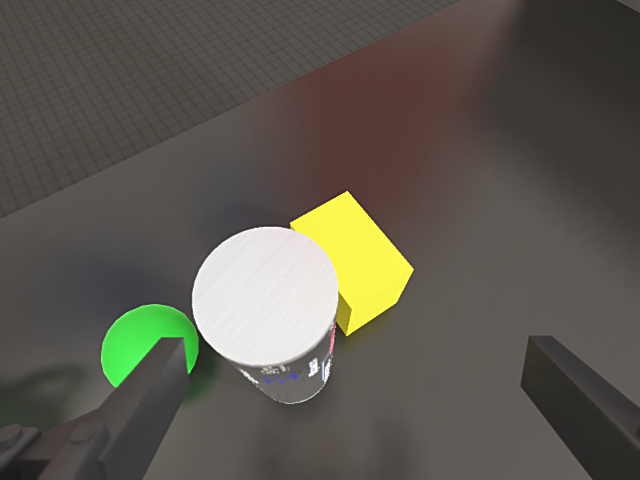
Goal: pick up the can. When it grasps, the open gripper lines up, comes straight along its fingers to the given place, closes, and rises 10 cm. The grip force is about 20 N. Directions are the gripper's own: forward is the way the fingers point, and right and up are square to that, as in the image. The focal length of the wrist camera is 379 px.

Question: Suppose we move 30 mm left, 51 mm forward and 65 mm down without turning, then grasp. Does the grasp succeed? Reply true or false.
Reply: false

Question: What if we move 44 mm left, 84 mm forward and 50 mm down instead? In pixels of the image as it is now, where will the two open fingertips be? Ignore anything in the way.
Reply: (170, 350) and (355, 350)

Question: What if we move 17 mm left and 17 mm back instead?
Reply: (103, 400) and (493, 399)
